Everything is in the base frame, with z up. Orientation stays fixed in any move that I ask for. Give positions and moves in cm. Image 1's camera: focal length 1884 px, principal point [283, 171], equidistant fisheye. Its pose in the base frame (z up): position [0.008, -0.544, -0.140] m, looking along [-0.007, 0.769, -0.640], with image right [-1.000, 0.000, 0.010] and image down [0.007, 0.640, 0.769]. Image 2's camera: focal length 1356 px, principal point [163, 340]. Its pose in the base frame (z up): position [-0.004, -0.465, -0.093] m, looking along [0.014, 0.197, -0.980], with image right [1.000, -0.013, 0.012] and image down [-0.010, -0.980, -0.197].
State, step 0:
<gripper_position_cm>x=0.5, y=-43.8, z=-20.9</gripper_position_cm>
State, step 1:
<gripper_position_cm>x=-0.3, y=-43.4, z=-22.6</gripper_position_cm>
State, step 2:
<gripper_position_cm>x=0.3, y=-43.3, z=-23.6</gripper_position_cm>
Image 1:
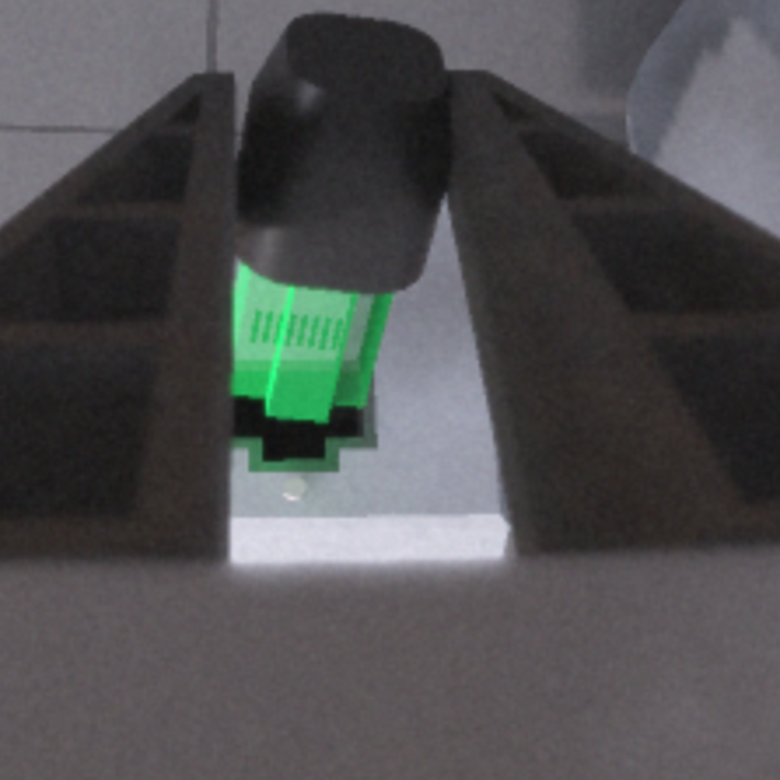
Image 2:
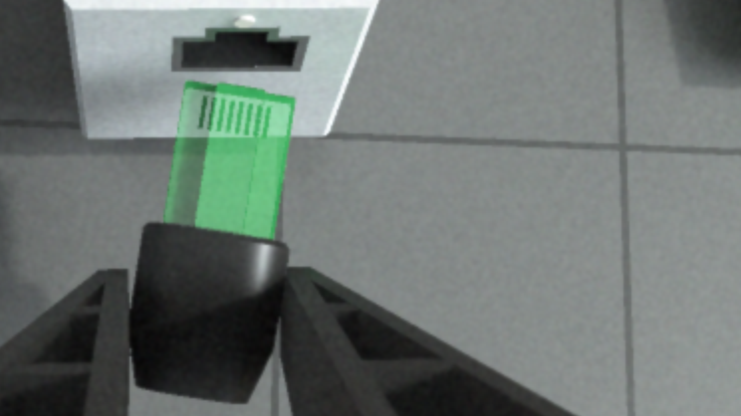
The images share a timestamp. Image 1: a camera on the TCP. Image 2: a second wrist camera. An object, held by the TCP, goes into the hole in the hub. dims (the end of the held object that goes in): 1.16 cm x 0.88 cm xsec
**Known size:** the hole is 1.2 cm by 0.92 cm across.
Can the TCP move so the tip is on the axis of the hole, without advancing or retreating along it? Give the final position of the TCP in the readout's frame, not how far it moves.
x=0.3, y=-43.3, z=-23.6
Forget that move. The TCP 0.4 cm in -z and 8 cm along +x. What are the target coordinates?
x=8.3, y=-43.3, z=-24.0
